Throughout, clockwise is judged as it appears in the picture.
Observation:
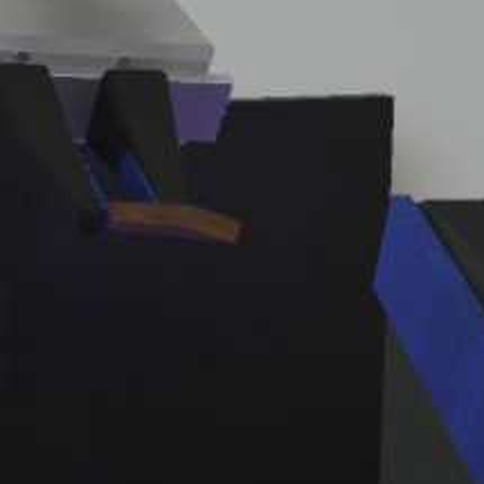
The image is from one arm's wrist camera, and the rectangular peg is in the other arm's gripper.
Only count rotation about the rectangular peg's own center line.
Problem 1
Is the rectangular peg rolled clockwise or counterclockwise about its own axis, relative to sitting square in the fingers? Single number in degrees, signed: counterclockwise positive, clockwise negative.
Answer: -15
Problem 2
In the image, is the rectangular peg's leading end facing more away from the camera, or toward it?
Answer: toward
